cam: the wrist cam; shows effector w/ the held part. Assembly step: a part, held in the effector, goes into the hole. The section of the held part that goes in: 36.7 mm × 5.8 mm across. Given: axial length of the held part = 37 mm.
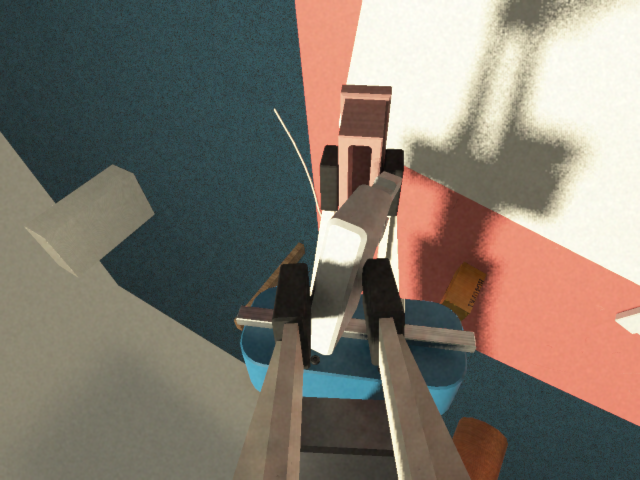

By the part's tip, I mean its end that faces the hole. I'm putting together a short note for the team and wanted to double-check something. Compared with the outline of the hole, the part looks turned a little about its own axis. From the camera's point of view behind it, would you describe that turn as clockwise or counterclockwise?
Clockwise

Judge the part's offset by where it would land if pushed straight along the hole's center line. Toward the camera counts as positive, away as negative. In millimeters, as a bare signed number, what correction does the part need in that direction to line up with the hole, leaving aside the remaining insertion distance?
-0.8

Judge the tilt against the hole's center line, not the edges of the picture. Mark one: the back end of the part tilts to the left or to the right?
left

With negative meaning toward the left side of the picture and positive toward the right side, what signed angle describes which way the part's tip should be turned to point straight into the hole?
-16°

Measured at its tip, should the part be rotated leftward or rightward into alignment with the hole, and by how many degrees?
Leftward, 16°

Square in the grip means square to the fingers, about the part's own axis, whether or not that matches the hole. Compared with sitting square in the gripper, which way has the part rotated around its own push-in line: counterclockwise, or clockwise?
It has rotated clockwise, by 15 degrees.

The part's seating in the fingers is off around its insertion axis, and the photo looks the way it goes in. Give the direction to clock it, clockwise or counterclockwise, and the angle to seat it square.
counterclockwise, 15°

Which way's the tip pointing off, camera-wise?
Away from the camera.

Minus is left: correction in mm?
-6.9 mm

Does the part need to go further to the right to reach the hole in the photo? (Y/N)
N

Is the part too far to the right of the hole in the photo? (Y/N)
Y
